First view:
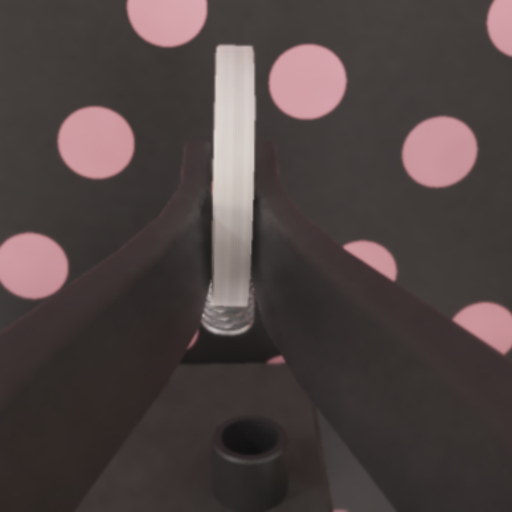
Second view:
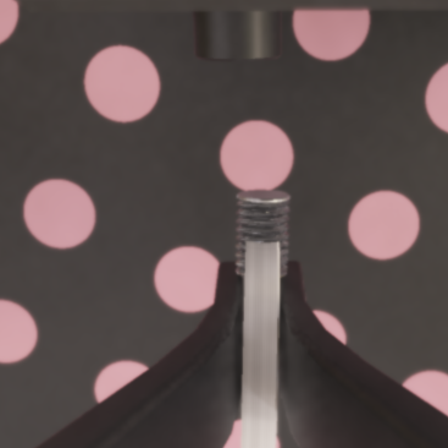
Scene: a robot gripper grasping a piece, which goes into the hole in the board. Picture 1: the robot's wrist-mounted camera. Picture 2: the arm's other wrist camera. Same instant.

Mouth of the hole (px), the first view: (249, 436)
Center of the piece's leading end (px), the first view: (227, 320)
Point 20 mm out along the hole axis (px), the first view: (249, 323)
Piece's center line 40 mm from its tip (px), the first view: (234, 64)
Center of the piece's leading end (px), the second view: (263, 193)
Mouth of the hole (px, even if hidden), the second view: (238, 57)
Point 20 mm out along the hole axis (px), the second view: (240, 199)
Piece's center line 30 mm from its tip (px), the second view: (258, 384)
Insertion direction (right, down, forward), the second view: [-0.01, -0.94, -0.34]
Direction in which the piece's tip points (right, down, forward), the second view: [0.03, -0.96, -0.28]
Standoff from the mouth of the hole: 19.6 mm
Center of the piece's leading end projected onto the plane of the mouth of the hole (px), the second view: (262, 55)
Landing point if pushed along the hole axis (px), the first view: (228, 431)
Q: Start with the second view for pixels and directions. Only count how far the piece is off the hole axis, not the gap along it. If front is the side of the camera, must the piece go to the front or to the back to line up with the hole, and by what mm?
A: To the front, 1.4 mm.
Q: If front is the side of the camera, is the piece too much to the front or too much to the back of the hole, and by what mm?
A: Too much to the back, 1.4 mm.
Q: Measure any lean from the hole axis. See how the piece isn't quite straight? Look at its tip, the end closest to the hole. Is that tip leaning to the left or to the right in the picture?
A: Right
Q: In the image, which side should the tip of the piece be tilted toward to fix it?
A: Left
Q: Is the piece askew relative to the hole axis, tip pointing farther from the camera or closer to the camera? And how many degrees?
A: Farther, 4°
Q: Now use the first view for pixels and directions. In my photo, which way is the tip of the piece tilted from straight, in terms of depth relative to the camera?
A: Away from the camera
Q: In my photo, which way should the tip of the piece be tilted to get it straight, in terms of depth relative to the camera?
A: Toward the camera
